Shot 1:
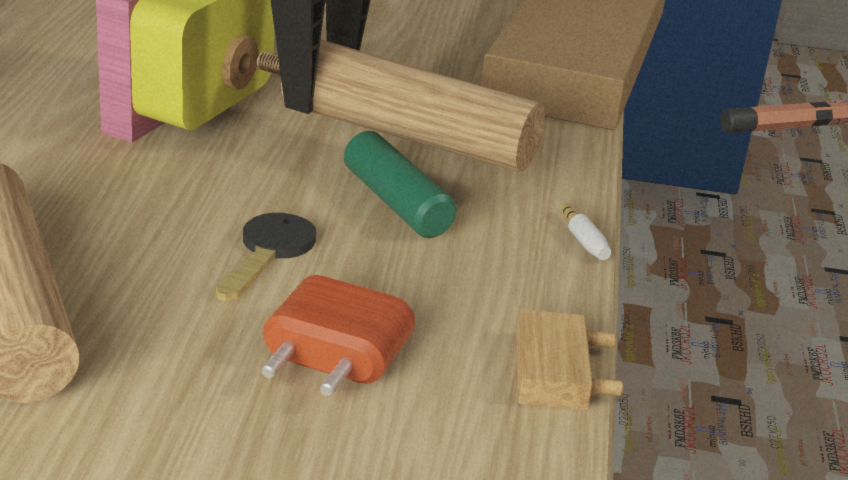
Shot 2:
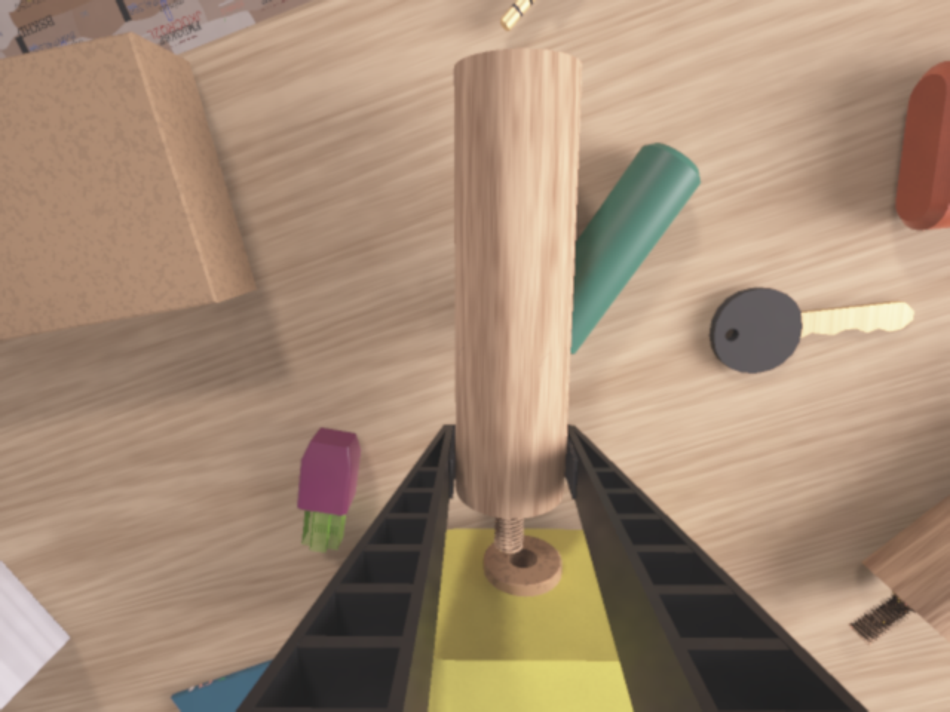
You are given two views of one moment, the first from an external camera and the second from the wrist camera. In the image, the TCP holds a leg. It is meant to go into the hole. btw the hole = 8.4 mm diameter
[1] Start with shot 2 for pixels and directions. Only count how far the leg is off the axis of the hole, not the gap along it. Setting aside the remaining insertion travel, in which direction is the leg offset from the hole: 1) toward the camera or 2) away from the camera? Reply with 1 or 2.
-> 1
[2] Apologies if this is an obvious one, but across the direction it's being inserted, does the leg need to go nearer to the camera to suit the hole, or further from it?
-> further
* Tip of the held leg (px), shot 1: (261, 60)
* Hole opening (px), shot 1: (244, 63)
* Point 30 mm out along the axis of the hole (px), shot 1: (309, 82)
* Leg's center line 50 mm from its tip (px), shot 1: (371, 91)
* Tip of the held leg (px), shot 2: (508, 544)
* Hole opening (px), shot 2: (522, 558)
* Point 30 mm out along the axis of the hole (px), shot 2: (525, 461)
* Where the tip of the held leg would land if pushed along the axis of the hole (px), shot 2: (508, 561)
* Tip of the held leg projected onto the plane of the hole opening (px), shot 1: (250, 56)
